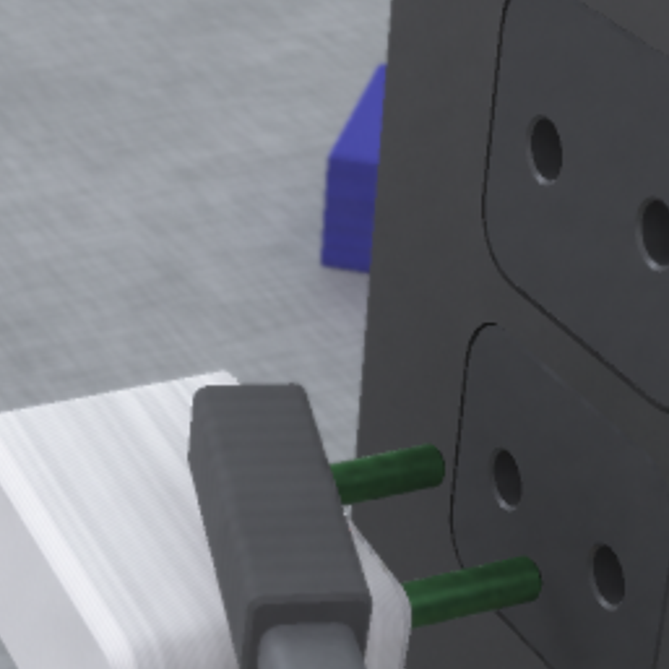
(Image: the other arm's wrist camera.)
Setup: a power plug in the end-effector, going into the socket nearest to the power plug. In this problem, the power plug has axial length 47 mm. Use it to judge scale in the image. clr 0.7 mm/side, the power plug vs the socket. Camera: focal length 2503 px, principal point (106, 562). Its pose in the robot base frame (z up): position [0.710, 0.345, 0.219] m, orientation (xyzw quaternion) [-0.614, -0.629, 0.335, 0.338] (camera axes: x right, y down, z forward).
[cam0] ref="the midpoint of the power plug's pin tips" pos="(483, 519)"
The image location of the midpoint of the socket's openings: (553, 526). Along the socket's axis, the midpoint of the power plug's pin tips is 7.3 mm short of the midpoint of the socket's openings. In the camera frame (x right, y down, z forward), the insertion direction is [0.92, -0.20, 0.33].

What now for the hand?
Turn the power plug 5° anticlockwise, as seen from its back end. Move the power plug 2.1 mm toward the bottom of the picture. Then slide it straight in.
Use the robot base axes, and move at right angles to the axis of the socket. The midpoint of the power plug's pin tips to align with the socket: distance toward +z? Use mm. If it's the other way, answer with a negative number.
-1.8
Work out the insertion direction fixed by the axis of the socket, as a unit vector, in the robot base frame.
[-0.39, 0.92, 0.00]
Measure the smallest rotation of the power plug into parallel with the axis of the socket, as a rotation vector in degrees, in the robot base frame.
[0, 0, 0]
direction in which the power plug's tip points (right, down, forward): [0.92, -0.20, 0.33]
